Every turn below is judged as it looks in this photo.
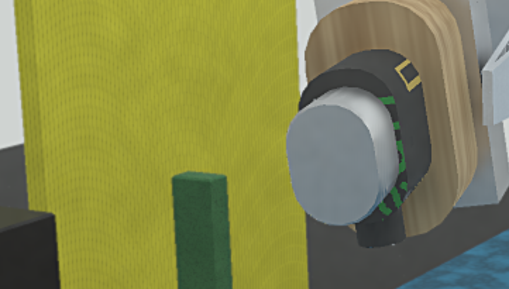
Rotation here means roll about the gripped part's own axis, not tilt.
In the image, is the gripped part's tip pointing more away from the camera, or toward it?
toward

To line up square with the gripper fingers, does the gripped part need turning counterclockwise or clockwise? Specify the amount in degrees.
clockwise, 6.9°
